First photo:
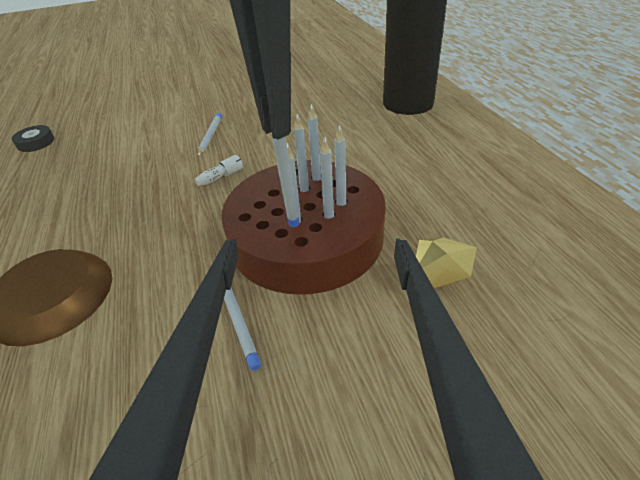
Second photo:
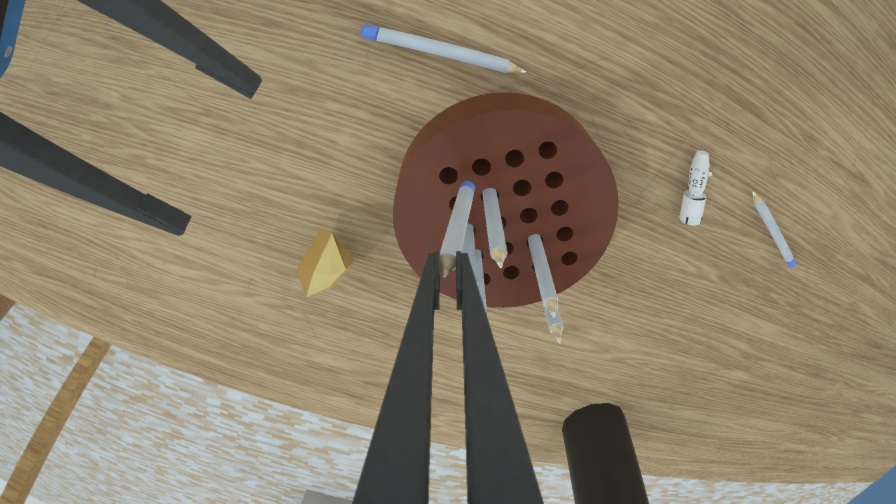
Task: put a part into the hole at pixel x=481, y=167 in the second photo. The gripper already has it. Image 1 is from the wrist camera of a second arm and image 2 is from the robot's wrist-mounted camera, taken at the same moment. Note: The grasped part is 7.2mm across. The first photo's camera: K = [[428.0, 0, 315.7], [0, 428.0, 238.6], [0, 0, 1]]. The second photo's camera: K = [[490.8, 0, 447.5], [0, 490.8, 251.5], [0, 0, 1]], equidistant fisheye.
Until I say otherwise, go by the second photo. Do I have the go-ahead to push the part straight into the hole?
No. Tilt the part's rear end 6° right and 8° to the far side, pivoting on its leading end. Move the part 7.9 mm right and 5.9 mm to the near side. Then guide it straight in.
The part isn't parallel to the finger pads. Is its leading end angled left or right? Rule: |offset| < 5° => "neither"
right
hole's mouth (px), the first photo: (281, 233)
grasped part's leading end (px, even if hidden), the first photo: (294, 224)
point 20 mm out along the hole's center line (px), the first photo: (277, 210)
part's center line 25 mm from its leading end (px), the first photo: (289, 198)
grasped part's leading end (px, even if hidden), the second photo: (467, 187)
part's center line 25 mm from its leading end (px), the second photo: (462, 206)
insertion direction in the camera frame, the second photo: [0.00, -0.56, 0.83]
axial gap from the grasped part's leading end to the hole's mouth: 8.9 mm
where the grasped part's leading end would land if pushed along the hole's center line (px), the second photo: (466, 179)
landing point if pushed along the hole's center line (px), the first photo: (295, 233)
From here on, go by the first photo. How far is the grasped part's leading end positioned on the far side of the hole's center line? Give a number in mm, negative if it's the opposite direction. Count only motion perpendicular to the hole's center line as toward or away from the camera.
-2.6
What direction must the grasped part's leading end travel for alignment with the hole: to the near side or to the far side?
far side
